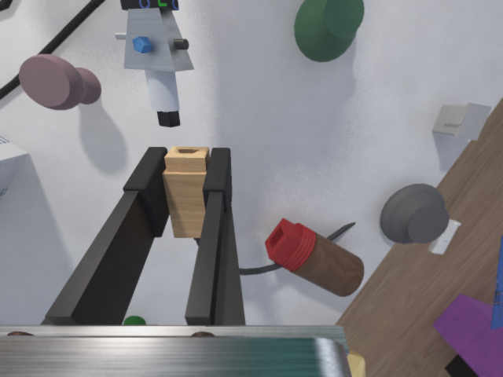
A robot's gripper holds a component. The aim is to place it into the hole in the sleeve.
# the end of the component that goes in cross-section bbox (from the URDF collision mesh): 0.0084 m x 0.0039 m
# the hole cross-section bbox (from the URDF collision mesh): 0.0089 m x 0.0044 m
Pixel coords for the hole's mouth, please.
(187, 151)

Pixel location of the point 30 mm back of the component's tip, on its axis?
(153, 27)

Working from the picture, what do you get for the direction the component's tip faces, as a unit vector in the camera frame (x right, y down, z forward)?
[-0.02, 0.86, 0.50]

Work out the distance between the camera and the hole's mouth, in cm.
10.6 cm

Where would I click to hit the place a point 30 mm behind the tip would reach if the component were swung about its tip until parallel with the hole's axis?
(153, 27)

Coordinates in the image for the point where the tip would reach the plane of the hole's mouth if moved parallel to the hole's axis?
(173, 157)

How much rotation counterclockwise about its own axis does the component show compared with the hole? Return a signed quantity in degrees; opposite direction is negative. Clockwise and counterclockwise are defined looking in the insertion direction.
-22

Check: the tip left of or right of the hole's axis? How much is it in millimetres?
Left, 5.9 mm

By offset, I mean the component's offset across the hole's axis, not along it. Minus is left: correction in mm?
5.9 mm

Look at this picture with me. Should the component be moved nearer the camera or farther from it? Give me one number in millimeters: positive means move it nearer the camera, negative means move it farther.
-4.7 mm

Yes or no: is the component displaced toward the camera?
Yes

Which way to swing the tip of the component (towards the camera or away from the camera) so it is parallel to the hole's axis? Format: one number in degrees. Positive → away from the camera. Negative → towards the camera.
0

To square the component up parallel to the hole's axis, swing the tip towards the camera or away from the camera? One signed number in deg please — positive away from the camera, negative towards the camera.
0

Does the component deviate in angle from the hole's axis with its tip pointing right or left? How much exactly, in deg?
0°

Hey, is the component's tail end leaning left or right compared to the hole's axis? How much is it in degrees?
0°
